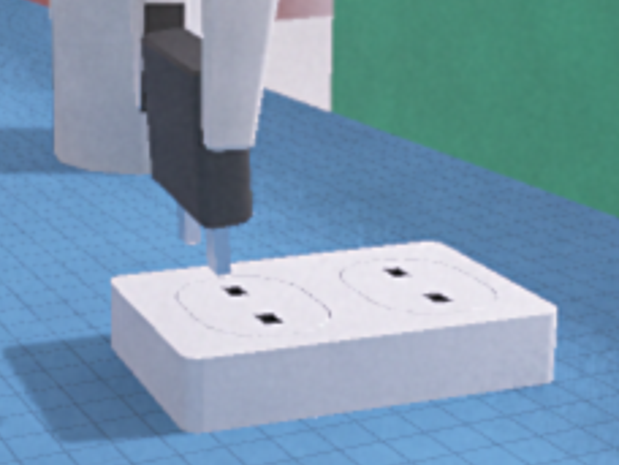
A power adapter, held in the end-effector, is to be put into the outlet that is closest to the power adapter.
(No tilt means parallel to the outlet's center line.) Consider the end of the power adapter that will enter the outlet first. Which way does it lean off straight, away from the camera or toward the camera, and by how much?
Away from the camera, 5°

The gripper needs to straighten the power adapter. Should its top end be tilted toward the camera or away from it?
away

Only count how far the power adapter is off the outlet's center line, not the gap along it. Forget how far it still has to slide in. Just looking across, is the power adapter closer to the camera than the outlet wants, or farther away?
closer

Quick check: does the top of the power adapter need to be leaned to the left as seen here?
No.

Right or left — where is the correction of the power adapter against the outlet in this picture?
Right
